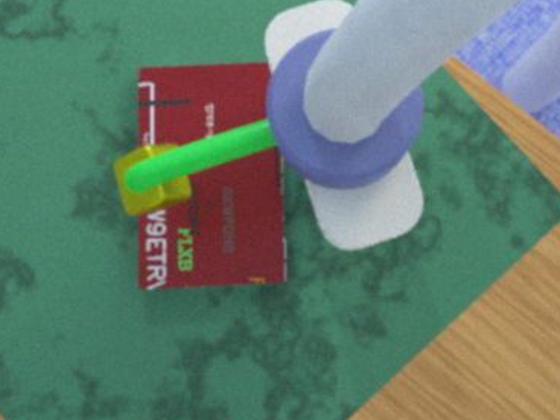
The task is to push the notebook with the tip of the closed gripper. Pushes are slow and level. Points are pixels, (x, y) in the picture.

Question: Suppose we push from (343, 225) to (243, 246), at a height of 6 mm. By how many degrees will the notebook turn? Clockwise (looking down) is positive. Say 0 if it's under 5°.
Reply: 18

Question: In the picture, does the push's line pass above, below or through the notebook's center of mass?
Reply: Below it

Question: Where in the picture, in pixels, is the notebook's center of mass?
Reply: (211, 173)

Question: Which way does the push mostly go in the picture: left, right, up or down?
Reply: left
